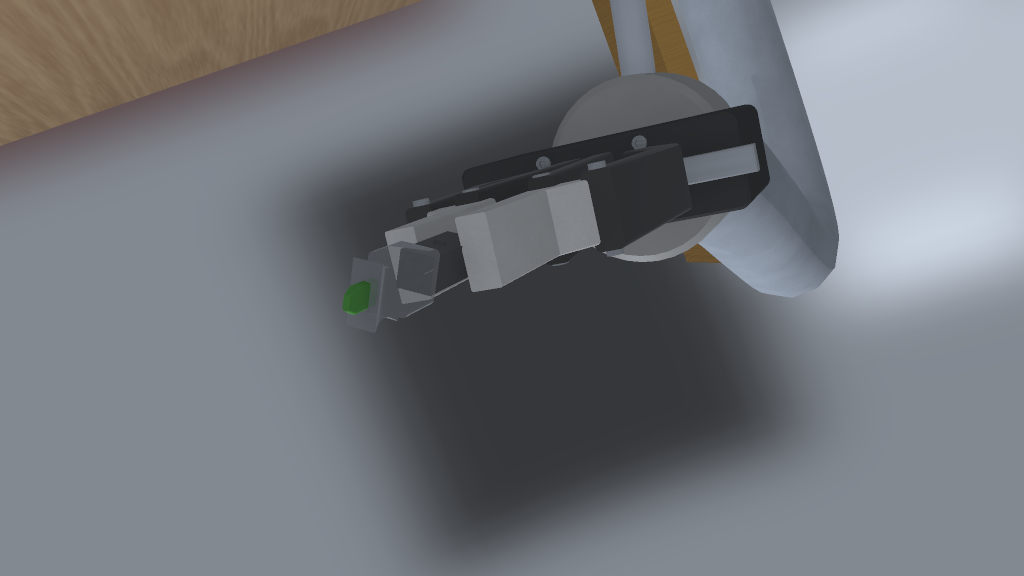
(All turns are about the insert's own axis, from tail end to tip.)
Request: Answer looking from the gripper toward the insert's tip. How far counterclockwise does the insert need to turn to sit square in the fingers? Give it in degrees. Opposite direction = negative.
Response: -23

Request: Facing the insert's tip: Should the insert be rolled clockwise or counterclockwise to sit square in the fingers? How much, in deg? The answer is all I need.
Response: 23° counterclockwise
